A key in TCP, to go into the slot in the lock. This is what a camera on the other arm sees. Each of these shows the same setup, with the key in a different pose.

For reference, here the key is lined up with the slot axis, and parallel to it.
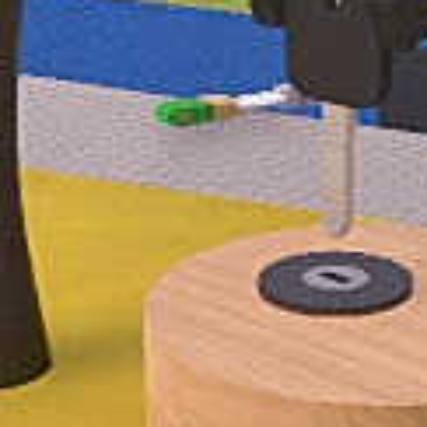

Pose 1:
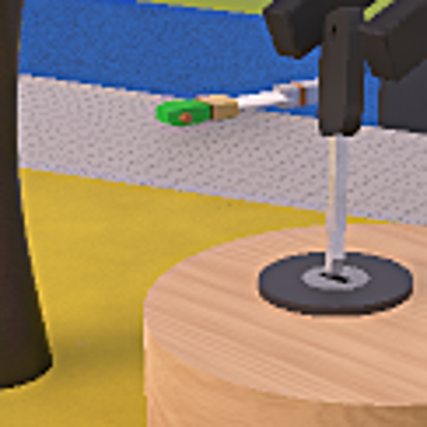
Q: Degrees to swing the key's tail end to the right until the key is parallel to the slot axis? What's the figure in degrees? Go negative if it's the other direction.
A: -1.5
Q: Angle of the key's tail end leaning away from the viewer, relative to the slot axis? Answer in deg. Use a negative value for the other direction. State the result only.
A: +17.6

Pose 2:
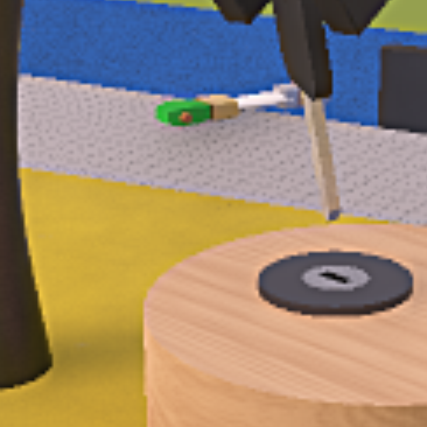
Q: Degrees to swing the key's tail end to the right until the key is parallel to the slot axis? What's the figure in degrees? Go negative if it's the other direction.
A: +9.4
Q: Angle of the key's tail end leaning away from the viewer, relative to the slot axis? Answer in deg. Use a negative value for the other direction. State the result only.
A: -4.9
